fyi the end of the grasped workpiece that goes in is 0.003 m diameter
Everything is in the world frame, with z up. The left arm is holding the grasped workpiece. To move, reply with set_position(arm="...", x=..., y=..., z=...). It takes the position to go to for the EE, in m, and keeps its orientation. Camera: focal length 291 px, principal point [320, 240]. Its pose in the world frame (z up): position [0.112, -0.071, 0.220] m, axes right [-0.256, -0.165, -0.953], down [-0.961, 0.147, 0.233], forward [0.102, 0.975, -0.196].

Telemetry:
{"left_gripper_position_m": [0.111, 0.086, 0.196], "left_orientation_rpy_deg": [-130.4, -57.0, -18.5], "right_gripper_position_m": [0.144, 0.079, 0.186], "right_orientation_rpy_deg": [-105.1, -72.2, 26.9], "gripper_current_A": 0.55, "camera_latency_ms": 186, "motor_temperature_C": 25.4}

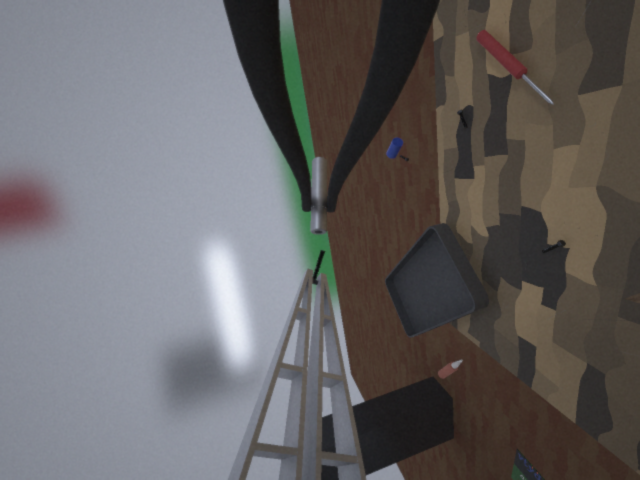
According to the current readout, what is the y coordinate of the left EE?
0.086 m

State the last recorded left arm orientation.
[-130.4, -57.0, -18.5]
